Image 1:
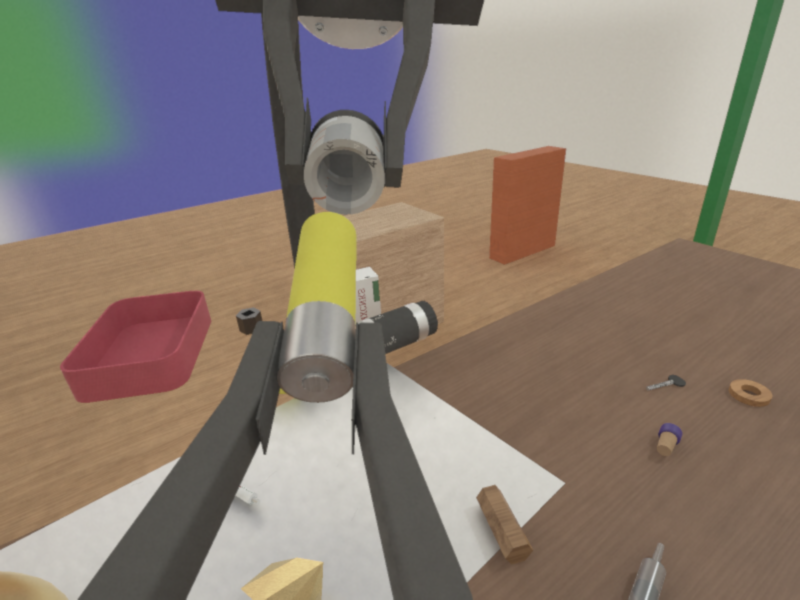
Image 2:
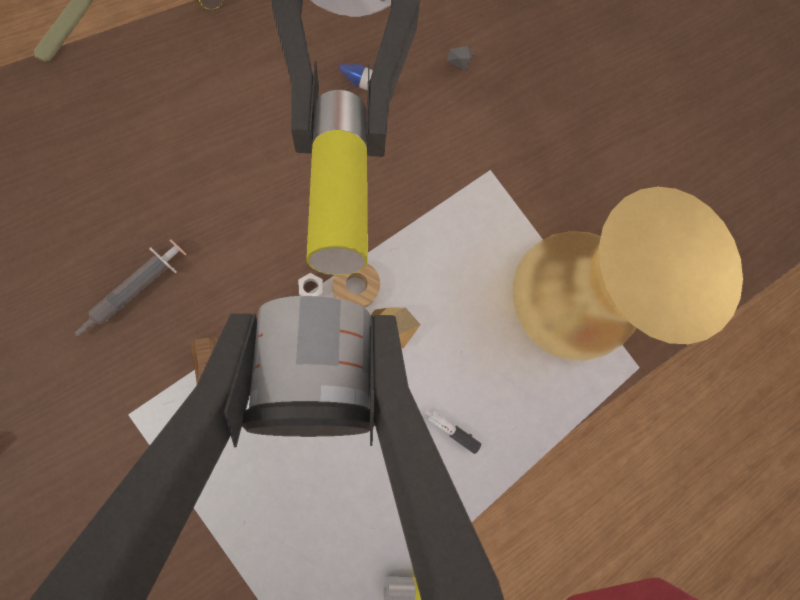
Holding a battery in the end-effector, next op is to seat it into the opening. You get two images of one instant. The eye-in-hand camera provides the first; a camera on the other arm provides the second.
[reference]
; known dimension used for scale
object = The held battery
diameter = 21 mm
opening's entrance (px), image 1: (344, 178)
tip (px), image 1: (329, 235)
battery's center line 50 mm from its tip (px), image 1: (320, 327)
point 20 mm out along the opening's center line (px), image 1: (342, 201)
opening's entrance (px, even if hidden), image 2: (315, 315)
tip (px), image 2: (337, 262)
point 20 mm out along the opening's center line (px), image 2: (318, 256)
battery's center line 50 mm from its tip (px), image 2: (339, 148)
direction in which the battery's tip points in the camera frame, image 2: [0.04, 0.91, -0.40]
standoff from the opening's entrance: 24.0 mm
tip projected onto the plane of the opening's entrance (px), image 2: (335, 328)
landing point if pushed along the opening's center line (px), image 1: (332, 205)

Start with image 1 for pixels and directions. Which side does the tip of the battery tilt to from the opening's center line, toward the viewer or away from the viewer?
toward

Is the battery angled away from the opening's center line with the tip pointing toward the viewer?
yes

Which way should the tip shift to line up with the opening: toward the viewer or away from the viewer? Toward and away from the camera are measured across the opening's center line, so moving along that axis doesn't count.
toward

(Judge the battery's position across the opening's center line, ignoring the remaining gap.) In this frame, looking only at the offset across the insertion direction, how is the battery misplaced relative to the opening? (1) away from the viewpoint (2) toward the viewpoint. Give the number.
1

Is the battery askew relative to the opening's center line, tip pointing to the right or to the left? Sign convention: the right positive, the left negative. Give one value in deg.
-1

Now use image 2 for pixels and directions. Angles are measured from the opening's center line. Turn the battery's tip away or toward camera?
away

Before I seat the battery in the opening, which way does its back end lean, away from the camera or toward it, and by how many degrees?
Away from the camera, by 3 degrees.

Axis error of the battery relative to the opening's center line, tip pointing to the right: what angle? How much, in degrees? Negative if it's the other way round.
+1
